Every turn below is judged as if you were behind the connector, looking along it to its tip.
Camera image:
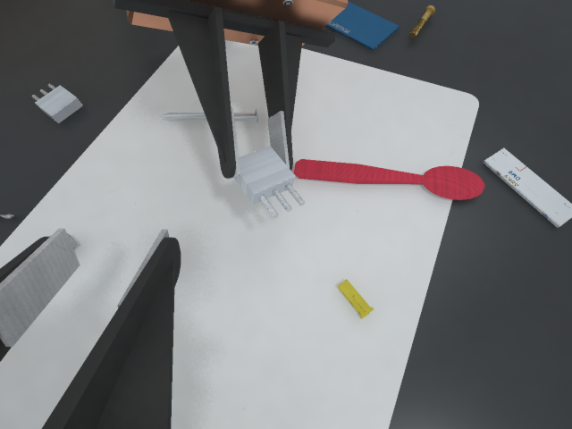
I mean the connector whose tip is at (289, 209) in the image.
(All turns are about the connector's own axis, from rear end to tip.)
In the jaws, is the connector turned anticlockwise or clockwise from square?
Clockwise
